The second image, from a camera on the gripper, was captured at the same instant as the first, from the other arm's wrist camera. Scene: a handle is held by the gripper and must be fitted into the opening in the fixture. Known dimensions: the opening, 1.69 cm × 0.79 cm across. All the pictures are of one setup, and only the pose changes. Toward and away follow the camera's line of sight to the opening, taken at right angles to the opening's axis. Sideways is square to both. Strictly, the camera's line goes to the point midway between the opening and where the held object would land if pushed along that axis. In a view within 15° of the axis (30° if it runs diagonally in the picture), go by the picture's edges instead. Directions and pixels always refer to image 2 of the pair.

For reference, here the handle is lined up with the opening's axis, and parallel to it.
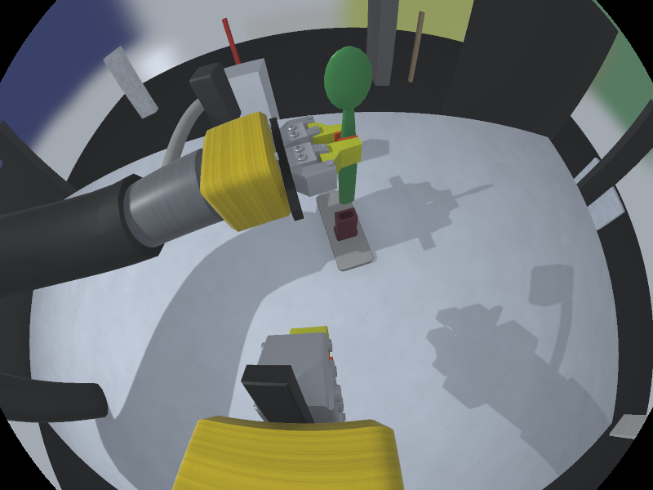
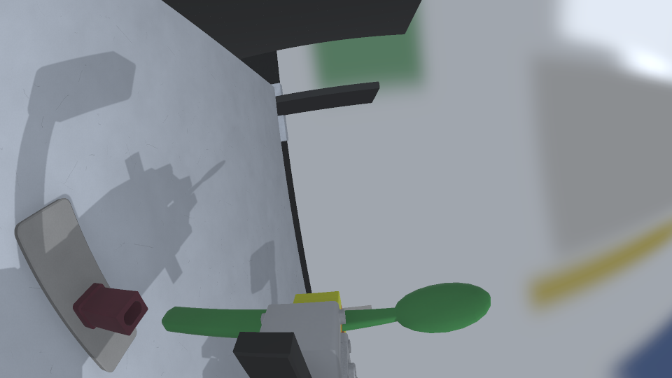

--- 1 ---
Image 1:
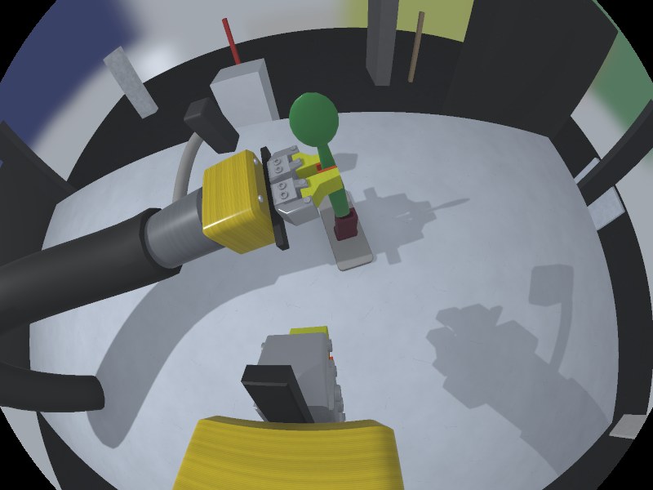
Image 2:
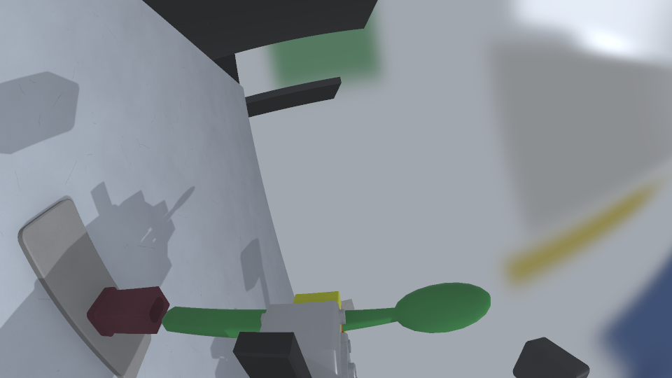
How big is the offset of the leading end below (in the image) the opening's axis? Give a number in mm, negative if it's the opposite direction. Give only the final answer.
4.5

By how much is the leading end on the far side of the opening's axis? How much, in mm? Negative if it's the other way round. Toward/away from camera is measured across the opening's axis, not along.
-1.8

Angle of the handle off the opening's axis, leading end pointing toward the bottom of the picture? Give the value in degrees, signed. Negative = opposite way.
-7

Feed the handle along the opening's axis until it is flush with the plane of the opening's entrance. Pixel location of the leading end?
[156, 318]

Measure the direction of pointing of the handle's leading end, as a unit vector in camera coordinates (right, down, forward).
[-0.99, 0.12, 0.06]

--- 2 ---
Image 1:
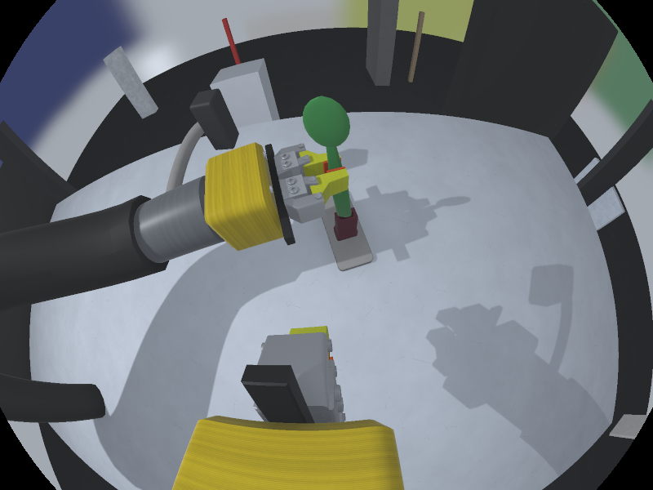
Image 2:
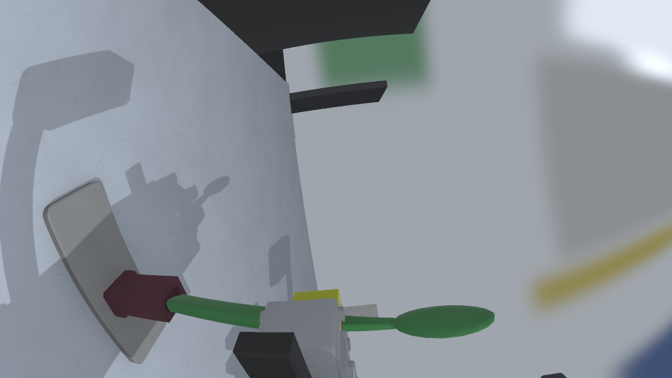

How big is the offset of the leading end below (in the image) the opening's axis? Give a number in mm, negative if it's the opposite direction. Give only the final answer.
1.4

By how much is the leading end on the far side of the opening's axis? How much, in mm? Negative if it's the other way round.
-1.3

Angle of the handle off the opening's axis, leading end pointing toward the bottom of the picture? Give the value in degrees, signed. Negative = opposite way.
-6

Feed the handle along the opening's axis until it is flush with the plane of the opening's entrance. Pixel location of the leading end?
[171, 301]

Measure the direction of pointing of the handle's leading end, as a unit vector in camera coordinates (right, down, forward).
[-0.99, 0.05, 0.16]

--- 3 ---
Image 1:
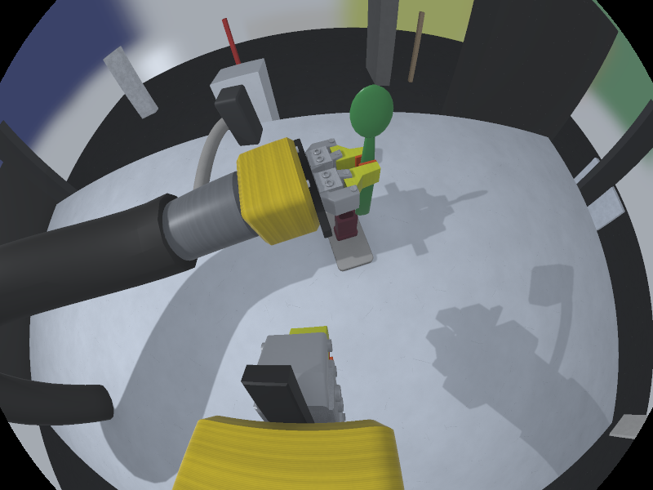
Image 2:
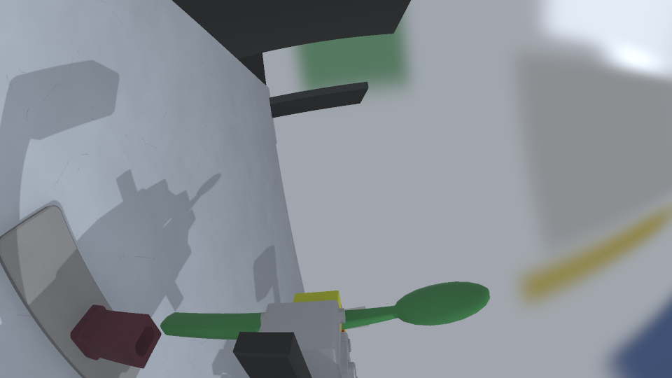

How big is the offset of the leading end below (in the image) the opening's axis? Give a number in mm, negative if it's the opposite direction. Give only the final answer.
-9.8

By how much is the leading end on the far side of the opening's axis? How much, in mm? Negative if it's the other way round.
14.0

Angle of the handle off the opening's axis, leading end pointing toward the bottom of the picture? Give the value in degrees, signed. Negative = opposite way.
-1

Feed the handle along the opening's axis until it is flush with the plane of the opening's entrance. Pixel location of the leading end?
[163, 322]

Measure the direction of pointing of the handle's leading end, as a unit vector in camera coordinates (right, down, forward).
[-0.99, 0.15, 0.03]

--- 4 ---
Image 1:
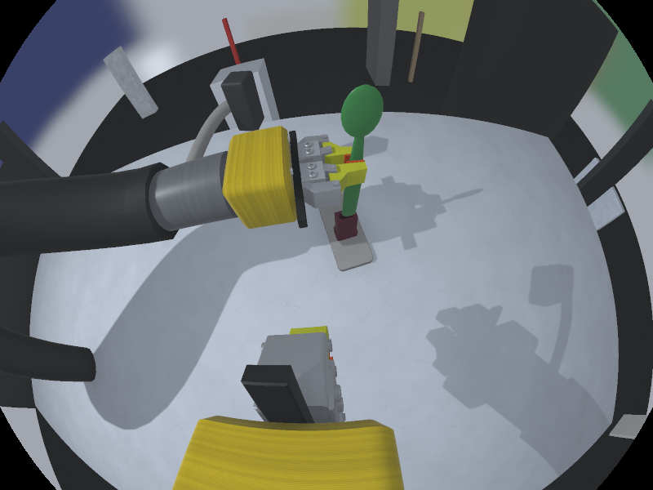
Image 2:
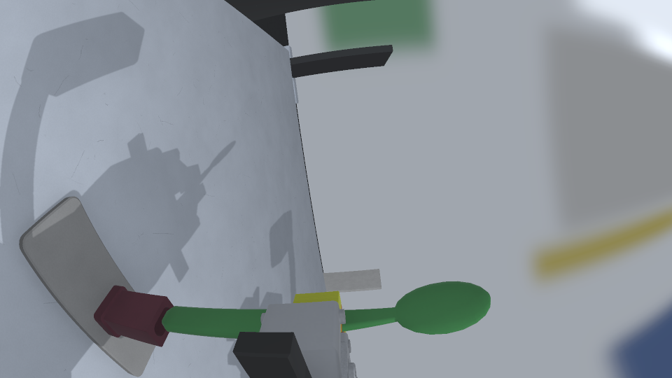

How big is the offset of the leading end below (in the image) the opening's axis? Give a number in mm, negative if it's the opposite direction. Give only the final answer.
-2.1

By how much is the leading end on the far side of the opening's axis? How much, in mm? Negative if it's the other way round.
1.5

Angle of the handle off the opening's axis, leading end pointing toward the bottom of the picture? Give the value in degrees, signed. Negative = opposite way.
2

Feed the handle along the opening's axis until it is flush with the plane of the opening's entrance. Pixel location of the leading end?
[165, 317]

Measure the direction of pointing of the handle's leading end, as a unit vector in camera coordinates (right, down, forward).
[-0.99, 0.12, 0.06]
